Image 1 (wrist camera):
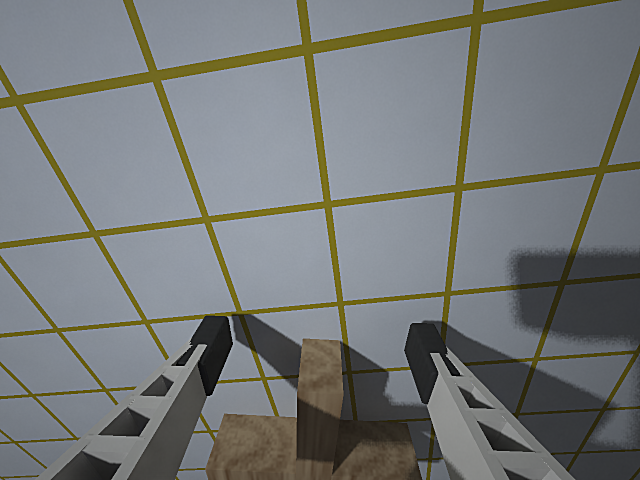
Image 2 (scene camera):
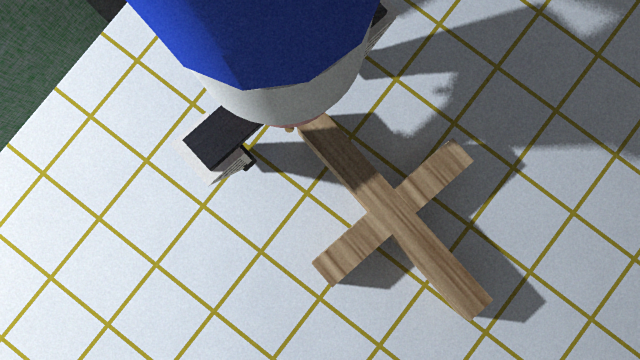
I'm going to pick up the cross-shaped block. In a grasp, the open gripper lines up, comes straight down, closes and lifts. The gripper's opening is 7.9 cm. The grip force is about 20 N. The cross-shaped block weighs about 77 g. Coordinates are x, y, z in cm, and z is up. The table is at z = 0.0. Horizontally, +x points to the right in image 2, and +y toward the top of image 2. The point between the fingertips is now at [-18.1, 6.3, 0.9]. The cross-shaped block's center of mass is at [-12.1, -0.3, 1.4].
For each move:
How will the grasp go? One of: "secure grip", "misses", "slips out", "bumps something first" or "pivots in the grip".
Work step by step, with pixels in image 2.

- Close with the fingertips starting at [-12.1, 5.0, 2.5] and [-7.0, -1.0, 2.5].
Open fingertips: [390, 124] and [477, 222]
Their height above the table: 2.5 cm
Way in: clear.
The fingers overlap it by 0.3 cm from their tips.
Width at the pads: 1.8 cm
Once gripped, the pads press on it head-on.
Weight: about 77 g
Center of mass: [390, 212], 3.4 cm horizontally from the middle of where it's gripped
The pads can hold that.
Answer: secure grip
